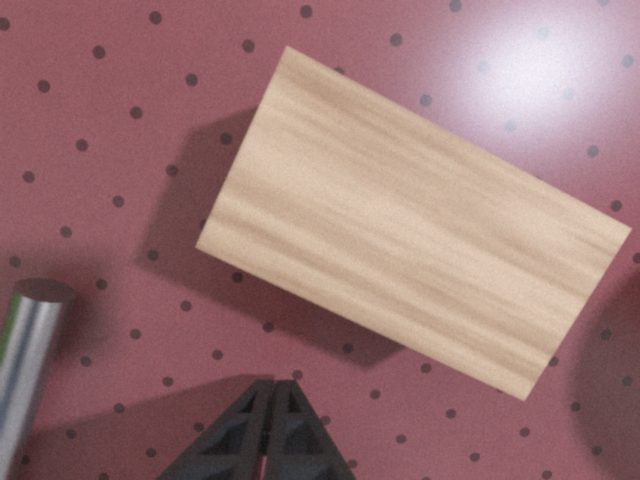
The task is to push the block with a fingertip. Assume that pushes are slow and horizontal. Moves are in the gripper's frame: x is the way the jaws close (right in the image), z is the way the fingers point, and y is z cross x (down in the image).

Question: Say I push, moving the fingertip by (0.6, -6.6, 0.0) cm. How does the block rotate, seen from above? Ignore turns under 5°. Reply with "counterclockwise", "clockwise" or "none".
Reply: clockwise

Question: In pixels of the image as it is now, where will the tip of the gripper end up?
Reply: (297, 170)

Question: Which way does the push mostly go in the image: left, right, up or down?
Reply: up

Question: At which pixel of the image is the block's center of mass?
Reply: (392, 222)

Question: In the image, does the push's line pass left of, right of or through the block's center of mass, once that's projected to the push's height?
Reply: Left of it
